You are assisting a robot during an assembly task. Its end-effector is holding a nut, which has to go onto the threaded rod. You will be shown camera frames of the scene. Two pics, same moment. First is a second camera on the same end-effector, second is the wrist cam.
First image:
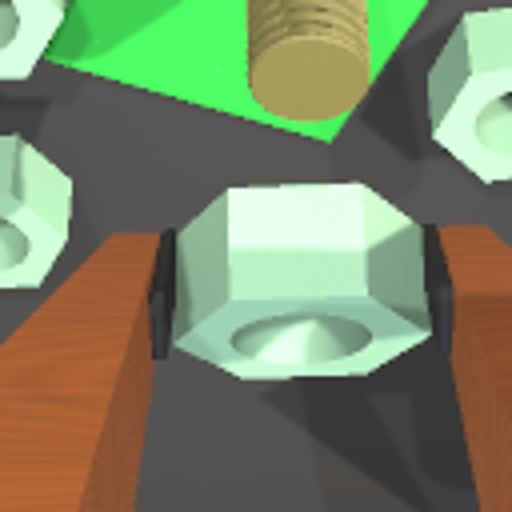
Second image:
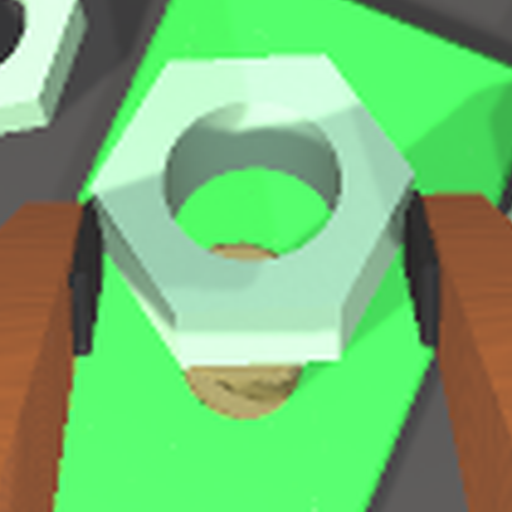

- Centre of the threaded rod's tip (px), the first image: (309, 82)
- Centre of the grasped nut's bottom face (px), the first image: (297, 231)
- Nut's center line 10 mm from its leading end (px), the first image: (300, 310)
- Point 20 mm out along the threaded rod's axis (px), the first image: (313, 205)
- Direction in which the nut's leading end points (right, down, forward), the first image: [-0.02, -0.92, 0.39]
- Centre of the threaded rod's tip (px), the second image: (238, 311)
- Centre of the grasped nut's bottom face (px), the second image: (254, 243)
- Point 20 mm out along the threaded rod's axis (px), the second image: (235, 280)
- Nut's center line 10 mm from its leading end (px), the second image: (252, 197)
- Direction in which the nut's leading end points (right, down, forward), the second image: [0.04, 0.42, 0.91]
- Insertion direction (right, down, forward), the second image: [0.03, 0.18, 0.98]
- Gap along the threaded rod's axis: 21.0 mm
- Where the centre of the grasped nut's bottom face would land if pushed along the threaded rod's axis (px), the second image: (255, 278)
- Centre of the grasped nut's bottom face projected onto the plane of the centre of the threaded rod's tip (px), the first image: (294, 102)
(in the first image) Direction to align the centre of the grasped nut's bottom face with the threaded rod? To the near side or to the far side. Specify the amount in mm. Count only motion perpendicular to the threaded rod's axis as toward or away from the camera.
3.5 mm to the near side
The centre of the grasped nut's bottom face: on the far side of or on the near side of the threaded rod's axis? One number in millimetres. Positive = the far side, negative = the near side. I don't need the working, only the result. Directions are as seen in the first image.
+3.5
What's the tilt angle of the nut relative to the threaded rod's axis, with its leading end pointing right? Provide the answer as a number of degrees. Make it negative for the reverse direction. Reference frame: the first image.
0
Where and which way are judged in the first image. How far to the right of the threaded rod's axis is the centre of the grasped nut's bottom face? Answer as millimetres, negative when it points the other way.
-1.9
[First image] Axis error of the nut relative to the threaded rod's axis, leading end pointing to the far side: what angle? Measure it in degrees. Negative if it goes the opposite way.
-14
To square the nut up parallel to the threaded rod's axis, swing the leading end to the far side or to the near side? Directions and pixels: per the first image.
Far side
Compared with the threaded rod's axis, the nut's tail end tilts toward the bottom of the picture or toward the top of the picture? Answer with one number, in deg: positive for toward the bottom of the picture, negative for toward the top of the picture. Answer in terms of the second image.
-14
